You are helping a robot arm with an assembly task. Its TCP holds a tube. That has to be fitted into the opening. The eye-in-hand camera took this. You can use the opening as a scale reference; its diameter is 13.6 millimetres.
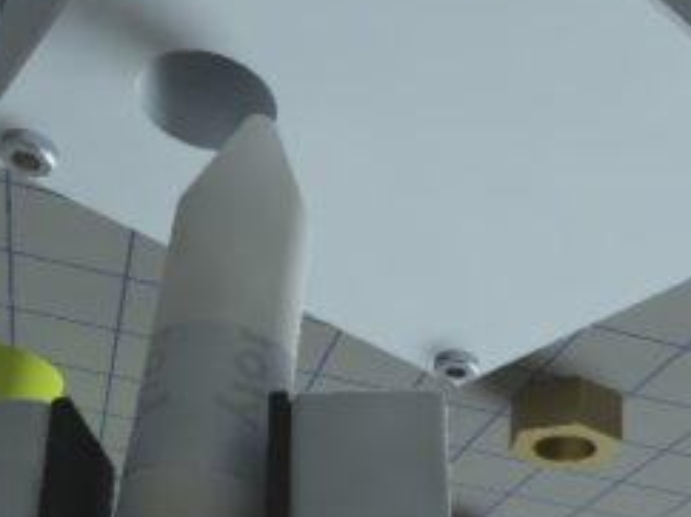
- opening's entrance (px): (206, 103)
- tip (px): (260, 125)
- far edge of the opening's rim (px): (200, 148)
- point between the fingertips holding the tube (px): (187, 431)
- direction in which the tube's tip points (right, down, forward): [0.09, -0.91, 0.41]
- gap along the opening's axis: 2.3 mm
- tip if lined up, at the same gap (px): (203, 121)
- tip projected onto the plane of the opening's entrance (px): (263, 107)

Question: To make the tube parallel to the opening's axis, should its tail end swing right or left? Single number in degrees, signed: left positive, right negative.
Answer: 0
